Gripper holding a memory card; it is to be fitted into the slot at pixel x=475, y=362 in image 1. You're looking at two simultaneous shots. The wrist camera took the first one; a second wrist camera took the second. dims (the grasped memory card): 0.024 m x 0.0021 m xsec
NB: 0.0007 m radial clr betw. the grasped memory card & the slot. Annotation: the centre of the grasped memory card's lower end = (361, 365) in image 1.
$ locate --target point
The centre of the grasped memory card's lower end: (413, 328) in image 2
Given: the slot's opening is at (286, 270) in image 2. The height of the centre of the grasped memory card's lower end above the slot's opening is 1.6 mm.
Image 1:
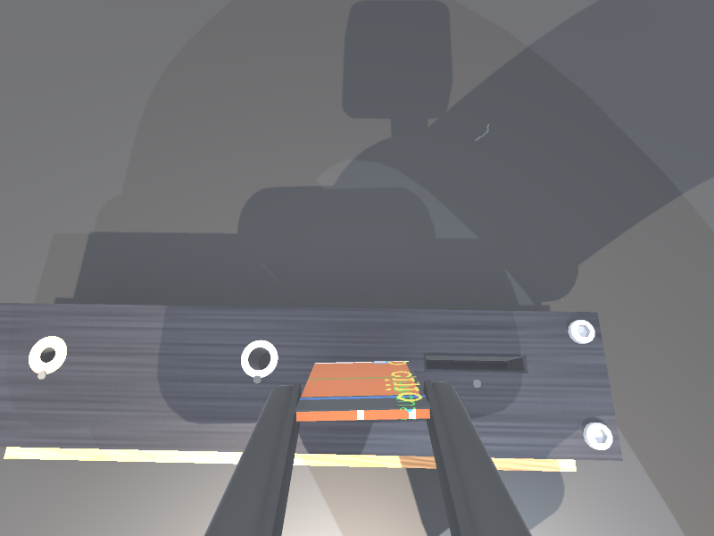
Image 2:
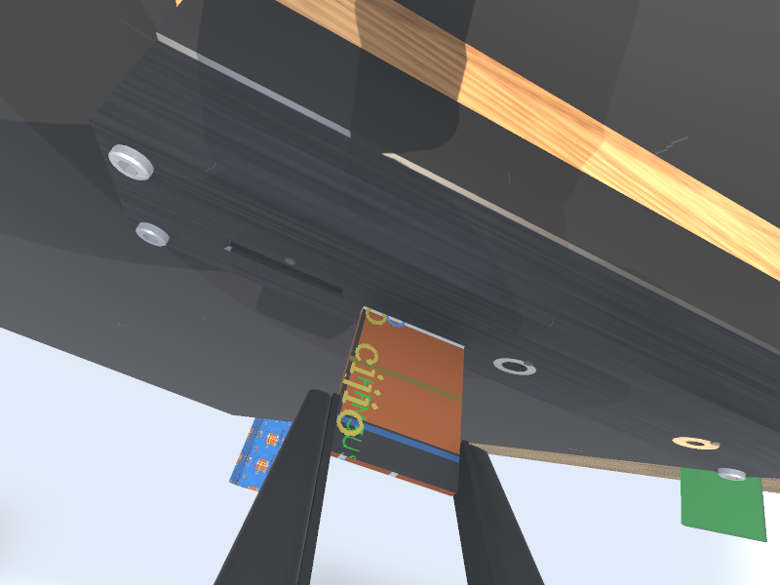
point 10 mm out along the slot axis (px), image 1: (486, 359)
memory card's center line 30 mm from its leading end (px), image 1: (362, 410)
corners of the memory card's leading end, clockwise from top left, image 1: (315, 362), (408, 360), (408, 368), (315, 370)
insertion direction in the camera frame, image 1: [0.01, 0.31, 0.95]
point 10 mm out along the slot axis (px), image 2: (267, 312)
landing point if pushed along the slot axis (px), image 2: (415, 321)
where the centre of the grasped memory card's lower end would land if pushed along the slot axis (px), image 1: (361, 366)

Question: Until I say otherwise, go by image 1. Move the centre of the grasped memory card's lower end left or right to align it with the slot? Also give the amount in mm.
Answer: right, 29.5 mm

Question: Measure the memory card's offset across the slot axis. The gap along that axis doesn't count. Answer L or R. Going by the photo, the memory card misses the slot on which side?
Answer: L

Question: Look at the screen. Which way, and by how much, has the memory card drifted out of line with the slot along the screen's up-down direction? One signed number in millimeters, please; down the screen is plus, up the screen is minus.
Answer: +0.9 mm

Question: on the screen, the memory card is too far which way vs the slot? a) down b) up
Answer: a

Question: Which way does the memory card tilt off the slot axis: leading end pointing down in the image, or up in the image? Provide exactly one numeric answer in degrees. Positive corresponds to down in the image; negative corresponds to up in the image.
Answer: -20

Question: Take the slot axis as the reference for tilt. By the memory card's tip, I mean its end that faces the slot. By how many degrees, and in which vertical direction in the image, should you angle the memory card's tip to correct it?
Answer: 20° down

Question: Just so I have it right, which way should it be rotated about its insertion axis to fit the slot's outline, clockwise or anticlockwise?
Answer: Clockwise

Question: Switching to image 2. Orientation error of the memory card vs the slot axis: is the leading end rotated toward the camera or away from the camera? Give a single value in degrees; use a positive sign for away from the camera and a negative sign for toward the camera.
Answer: 20
